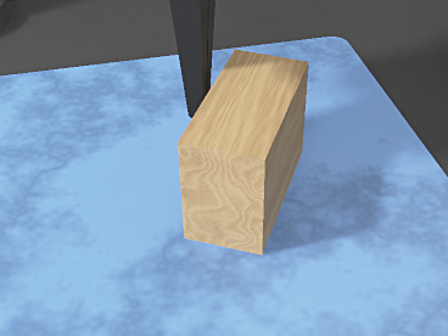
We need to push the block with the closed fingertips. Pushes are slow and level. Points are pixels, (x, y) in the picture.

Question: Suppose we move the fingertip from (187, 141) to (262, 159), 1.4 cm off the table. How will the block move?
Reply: It slides, and turns clockwise by about 25° (seen from above).
